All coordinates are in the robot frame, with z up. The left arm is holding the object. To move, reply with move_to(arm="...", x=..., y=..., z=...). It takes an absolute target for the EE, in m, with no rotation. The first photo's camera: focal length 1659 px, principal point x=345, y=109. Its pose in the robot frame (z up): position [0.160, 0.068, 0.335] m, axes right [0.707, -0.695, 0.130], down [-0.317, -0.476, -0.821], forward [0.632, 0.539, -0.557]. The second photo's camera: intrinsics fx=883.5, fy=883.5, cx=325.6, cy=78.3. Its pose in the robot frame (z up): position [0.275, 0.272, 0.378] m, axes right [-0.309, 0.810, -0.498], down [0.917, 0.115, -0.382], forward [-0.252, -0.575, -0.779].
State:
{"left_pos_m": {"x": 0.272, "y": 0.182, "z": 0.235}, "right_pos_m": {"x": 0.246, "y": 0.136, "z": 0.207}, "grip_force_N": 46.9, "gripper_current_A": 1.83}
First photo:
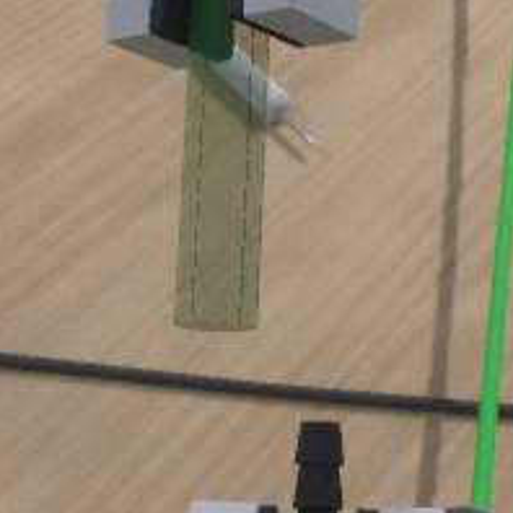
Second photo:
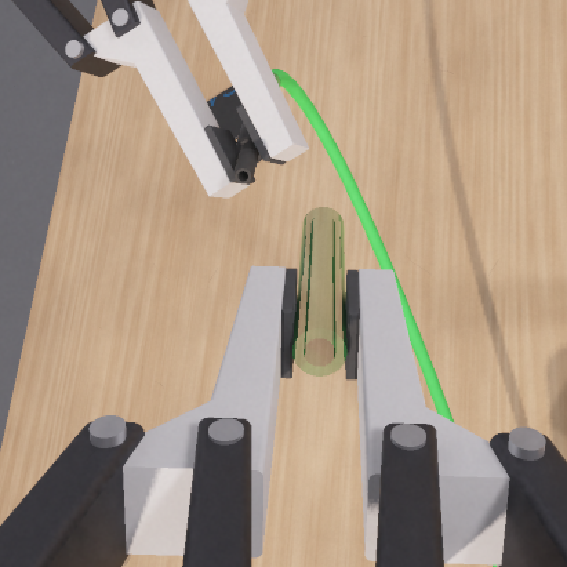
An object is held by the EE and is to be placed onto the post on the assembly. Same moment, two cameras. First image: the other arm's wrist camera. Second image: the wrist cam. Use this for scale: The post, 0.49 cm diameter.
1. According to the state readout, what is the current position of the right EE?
{"x": 0.246, "y": 0.136, "z": 0.207}
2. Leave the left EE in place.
move_to(arm="left", x=0.272, y=0.182, z=0.235)
